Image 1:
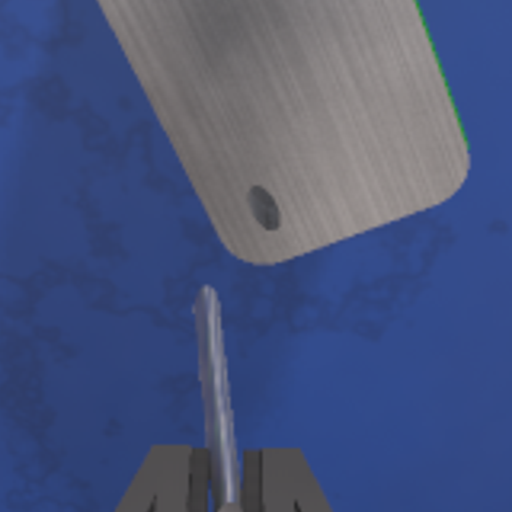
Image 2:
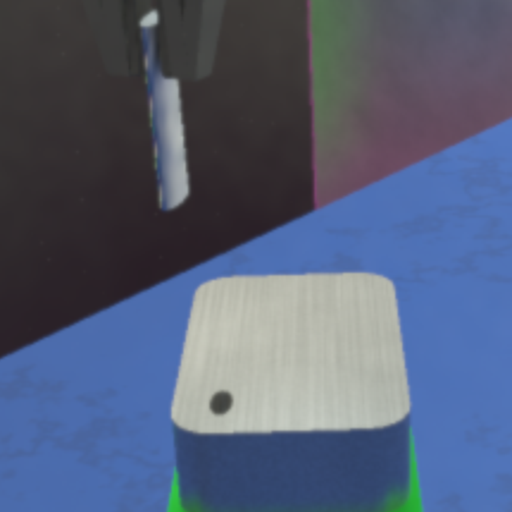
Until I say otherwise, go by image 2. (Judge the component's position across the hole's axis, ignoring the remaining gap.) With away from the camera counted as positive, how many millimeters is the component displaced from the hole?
9 mm
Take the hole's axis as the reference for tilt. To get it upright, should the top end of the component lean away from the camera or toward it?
away
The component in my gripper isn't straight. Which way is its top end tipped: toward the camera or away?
Toward the camera.
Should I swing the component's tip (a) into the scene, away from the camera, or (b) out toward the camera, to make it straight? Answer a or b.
b
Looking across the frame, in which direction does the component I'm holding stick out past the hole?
To the left.
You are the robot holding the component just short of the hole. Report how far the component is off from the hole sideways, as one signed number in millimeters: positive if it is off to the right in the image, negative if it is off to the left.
-5 mm
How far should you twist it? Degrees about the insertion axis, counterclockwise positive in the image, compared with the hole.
+25
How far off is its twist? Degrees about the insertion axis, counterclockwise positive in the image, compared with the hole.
-25
